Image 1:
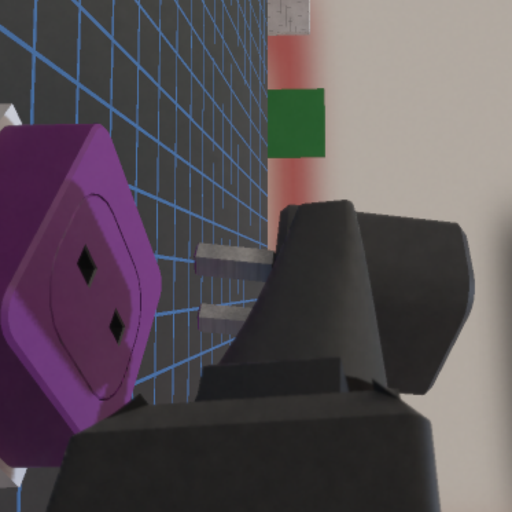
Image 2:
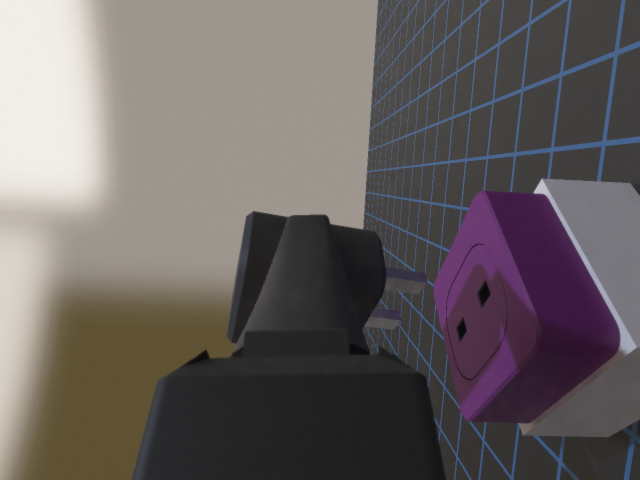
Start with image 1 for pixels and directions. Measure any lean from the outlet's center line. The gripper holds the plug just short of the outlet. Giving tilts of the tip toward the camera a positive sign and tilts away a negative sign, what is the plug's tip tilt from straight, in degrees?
+7.5°

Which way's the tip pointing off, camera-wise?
Toward the camera.

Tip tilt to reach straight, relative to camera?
7.5° away from the camera.

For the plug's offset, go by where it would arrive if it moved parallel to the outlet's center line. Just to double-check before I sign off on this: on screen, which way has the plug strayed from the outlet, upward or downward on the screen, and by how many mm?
Upward, 2 mm

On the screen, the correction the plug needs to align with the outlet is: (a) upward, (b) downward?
(b) downward

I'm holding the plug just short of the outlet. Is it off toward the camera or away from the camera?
It's off away from the camera.

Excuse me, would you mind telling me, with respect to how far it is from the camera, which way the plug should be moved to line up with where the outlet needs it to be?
Nearer the camera

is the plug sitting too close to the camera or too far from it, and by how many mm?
too far from the camera, 2 mm

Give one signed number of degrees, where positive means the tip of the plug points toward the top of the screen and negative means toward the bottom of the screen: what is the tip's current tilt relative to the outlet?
6.2

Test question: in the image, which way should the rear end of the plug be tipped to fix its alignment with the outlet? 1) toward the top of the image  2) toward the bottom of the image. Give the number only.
1

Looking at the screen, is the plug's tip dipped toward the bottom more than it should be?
No
